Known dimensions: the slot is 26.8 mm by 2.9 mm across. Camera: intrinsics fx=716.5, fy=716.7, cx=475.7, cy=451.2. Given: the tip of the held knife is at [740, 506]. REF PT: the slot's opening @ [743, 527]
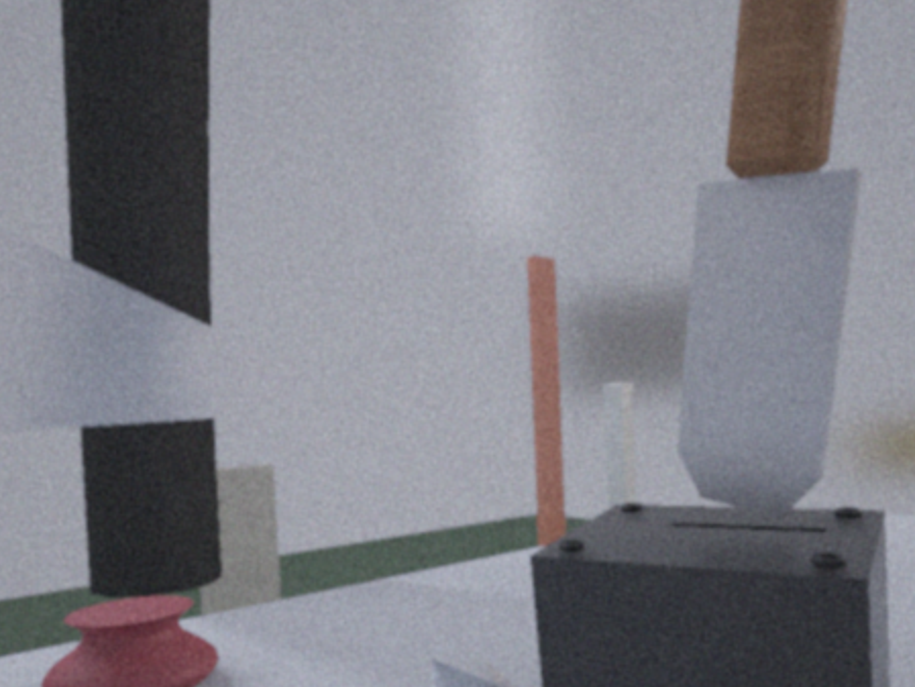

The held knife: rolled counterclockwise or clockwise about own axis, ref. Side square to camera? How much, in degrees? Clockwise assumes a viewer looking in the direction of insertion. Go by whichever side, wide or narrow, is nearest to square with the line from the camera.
clockwise, 25 degrees
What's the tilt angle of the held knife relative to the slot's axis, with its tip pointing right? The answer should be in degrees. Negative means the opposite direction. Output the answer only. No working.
-8
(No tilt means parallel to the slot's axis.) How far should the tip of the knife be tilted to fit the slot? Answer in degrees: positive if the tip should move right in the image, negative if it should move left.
+8°
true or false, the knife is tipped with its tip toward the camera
false
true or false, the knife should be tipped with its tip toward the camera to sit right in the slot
true
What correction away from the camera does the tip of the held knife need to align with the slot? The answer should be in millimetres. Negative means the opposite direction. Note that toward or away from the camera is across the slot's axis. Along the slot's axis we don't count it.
0
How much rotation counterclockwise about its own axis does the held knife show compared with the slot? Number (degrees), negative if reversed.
-15
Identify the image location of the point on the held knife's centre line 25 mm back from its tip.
[755, 367]
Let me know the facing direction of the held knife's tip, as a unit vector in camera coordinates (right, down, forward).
[-0.01, 0.97, 0.23]
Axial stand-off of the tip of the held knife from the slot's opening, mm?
4 mm
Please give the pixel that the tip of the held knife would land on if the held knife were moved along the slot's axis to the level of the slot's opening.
[741, 527]
